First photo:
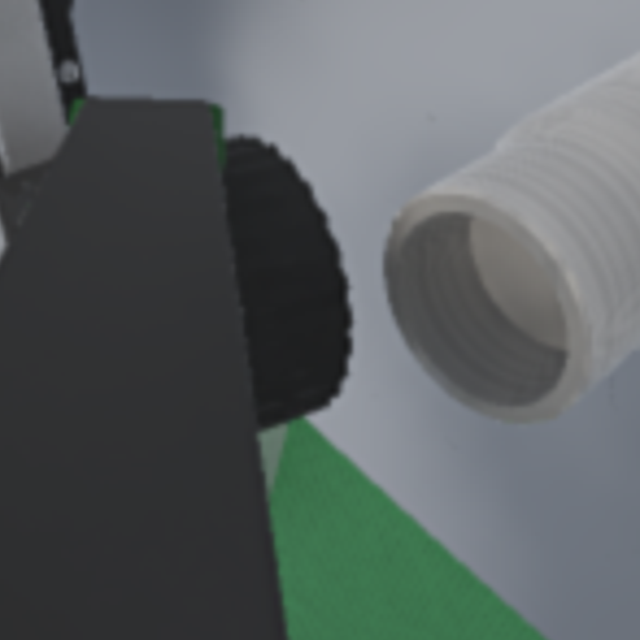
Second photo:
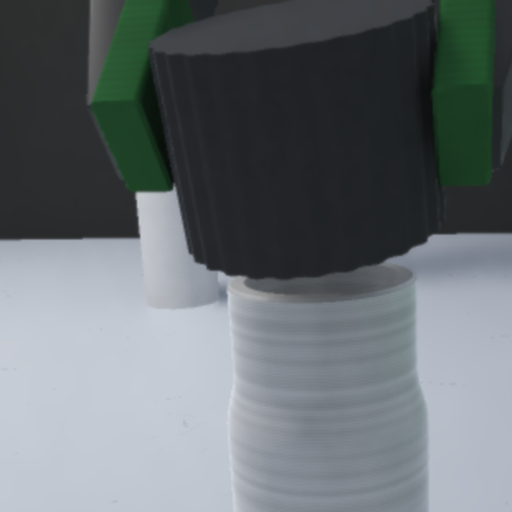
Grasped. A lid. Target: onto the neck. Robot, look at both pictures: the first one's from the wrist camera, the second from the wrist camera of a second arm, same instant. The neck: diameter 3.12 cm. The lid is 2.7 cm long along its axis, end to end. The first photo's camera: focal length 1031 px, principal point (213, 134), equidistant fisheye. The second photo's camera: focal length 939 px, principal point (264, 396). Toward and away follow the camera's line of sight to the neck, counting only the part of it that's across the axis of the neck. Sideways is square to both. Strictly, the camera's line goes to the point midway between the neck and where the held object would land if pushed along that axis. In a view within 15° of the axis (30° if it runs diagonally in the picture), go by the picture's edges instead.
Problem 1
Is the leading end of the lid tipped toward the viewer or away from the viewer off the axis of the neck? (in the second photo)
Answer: away
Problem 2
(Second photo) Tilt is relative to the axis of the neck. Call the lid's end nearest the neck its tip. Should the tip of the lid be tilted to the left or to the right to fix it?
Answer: The tip should be tilted to the left.
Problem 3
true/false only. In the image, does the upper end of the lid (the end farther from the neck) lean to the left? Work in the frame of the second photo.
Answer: true
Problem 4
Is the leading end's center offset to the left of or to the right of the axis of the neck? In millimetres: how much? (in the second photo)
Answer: left, 0.6 mm
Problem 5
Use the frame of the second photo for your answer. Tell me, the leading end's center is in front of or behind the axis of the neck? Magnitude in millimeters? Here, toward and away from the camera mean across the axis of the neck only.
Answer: in front, 22.9 mm
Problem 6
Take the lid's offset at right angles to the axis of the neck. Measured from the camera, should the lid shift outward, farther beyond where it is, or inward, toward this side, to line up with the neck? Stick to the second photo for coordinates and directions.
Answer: Outward
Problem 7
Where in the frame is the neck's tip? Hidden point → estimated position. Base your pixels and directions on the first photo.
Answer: (477, 312)
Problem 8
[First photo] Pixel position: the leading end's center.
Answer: (271, 275)
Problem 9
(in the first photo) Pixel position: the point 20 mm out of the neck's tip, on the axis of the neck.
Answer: (359, 394)
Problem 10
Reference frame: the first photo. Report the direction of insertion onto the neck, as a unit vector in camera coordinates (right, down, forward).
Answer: [0.77, -0.33, 0.55]
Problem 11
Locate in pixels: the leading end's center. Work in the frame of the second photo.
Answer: (314, 226)
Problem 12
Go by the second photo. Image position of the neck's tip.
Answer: (321, 277)
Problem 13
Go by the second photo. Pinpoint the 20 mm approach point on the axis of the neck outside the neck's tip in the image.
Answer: (315, 152)
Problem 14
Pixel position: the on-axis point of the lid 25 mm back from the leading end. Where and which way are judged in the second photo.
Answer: (290, 37)
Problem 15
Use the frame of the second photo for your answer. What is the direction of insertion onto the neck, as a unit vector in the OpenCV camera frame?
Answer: [0.06, 0.95, 0.32]
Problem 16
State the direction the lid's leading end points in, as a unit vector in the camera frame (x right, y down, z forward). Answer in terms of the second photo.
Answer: [0.15, 0.86, 0.49]
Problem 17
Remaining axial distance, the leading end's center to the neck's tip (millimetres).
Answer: 11.8 mm
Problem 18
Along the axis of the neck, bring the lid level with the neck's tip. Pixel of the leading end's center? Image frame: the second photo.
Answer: (318, 310)
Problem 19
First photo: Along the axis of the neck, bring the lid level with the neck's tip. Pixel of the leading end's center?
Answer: (338, 238)
